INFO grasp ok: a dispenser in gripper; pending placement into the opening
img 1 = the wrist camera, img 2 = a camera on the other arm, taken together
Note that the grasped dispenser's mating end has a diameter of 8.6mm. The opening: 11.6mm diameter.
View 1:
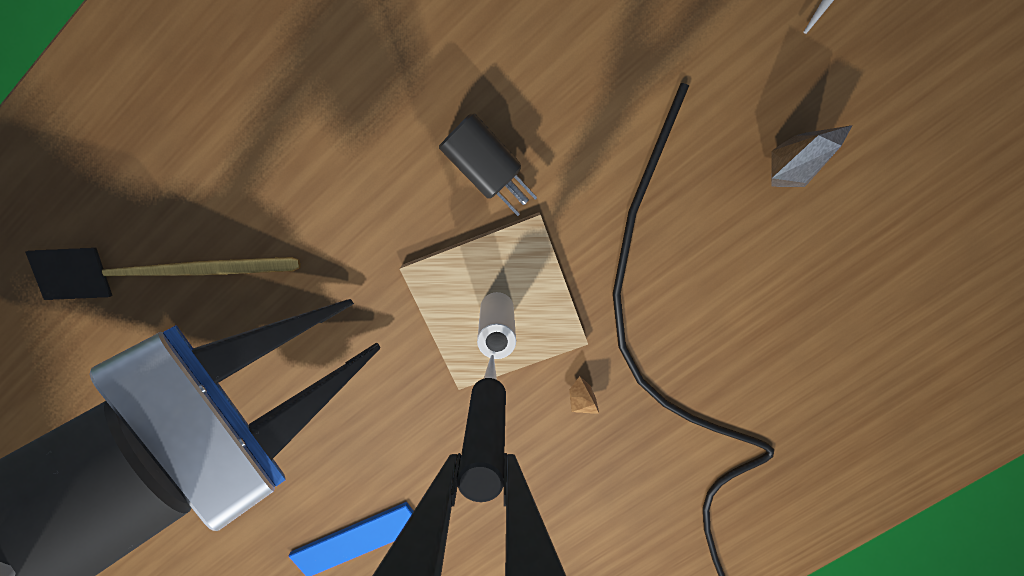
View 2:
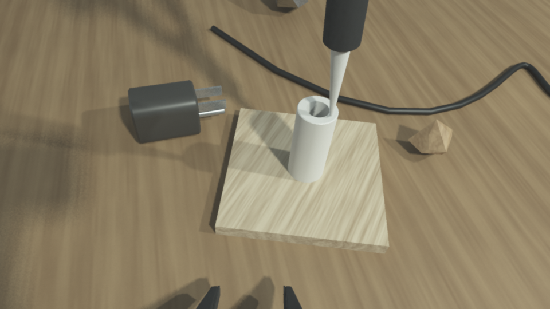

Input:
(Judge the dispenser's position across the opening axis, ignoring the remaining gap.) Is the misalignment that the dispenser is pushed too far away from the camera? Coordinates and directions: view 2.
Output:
No
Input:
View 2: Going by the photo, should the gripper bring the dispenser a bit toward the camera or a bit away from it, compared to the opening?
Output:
A bit away from the camera, 4.0 mm.
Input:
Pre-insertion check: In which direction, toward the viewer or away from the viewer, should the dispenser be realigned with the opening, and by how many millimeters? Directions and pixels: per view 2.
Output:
Away from the viewer, 4.0 mm
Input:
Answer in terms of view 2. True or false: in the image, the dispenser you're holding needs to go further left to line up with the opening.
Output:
True
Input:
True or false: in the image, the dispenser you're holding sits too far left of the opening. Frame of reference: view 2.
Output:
False
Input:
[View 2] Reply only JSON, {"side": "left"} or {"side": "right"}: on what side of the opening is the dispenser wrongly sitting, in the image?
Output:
{"side": "right"}
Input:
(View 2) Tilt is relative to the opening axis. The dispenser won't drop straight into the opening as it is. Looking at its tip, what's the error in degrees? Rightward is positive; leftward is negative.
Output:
+4°
